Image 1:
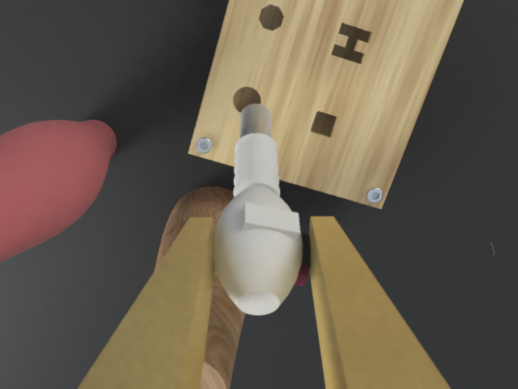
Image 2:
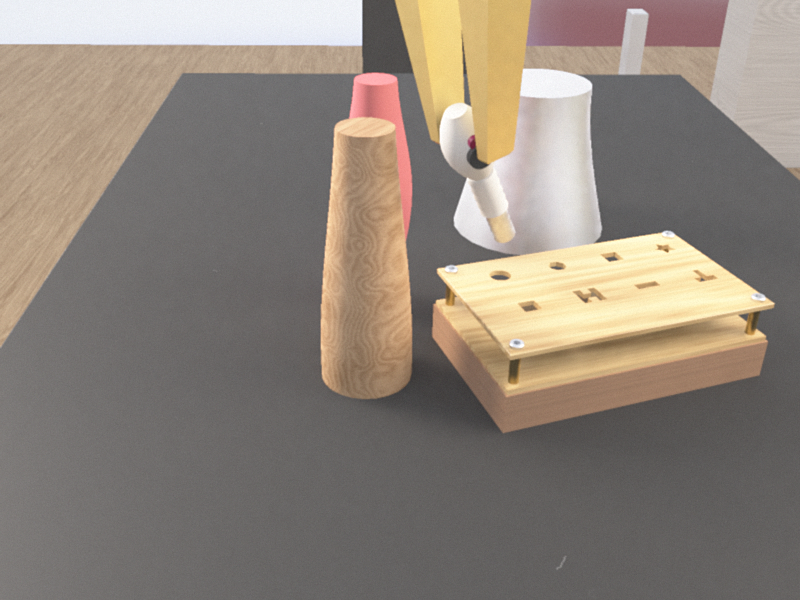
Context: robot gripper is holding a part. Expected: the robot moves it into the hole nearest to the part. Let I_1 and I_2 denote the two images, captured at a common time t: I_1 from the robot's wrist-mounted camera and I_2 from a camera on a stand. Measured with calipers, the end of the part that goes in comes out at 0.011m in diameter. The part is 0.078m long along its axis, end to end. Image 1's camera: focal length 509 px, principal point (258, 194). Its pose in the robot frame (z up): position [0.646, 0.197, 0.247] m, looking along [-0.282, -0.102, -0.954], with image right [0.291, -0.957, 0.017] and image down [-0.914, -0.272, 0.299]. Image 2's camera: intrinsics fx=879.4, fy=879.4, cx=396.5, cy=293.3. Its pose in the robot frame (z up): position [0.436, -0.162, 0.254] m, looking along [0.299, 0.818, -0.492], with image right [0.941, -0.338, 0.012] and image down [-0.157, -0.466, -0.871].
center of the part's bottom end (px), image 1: (255, 115)
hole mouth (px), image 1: (246, 101)
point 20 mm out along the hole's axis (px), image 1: (246, 107)
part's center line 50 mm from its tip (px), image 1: (257, 219)
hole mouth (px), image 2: (500, 275)
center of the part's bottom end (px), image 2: (504, 235)
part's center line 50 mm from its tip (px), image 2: (474, 159)
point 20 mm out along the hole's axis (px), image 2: (502, 240)
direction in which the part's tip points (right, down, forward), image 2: [0.36, 0.65, 0.68]
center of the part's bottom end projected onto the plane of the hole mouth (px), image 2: (501, 279)
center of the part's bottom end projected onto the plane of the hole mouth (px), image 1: (254, 106)
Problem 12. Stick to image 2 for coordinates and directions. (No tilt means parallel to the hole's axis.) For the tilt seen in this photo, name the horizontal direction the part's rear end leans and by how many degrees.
Left, 19°
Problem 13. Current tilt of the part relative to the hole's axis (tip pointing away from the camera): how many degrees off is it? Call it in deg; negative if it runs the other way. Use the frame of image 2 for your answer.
+20
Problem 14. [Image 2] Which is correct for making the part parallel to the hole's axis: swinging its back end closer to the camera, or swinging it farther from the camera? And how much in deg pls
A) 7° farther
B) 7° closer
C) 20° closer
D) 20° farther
D
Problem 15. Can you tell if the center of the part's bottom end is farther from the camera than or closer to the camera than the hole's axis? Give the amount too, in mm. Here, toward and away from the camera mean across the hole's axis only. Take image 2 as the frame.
closer, 3.8 mm
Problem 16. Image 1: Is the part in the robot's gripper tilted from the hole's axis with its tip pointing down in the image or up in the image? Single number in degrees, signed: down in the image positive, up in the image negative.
-27
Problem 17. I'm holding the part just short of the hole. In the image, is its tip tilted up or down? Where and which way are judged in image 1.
Up
